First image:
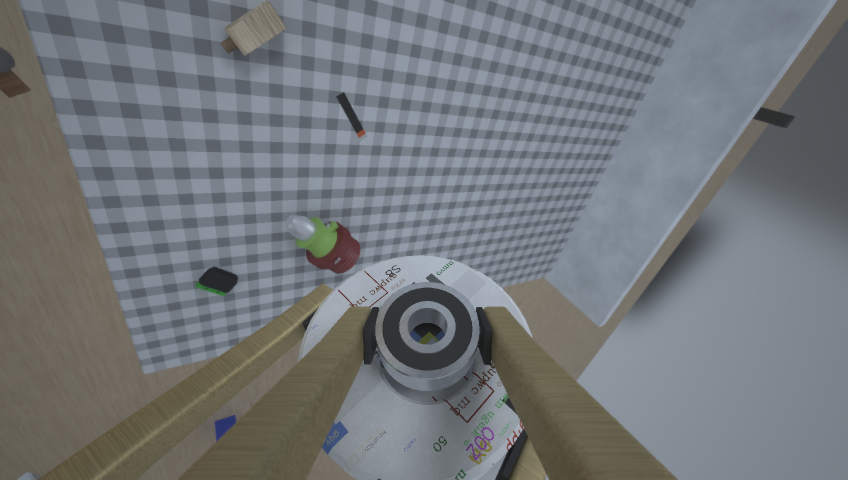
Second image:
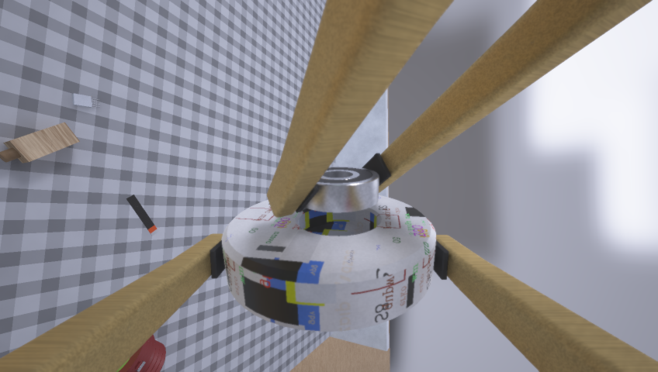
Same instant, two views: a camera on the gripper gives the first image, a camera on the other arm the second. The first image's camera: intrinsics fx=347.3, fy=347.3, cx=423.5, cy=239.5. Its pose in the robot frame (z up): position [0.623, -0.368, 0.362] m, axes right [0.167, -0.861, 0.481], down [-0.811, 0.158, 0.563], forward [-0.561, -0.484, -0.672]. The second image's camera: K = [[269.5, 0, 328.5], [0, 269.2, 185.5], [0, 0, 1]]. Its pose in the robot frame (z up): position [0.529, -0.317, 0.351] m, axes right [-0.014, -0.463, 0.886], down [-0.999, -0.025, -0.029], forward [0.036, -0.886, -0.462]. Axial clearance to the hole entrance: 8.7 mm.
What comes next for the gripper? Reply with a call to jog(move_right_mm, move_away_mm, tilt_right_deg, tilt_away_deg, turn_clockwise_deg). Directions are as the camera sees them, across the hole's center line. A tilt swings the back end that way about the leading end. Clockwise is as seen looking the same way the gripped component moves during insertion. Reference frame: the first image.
jog(0.0, 0.0, 0, 0, 0)
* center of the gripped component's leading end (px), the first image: (427, 339)
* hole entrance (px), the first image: (427, 350)
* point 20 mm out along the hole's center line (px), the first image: (427, 324)
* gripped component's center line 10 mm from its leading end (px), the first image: (427, 326)
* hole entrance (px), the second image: (338, 217)
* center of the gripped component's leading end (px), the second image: (337, 198)
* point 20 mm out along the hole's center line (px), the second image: (337, 172)
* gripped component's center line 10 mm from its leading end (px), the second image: (337, 175)
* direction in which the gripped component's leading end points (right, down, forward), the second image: [0.02, 0.96, 0.27]
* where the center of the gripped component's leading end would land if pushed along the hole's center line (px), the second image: (338, 217)
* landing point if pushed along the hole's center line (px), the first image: (427, 350)
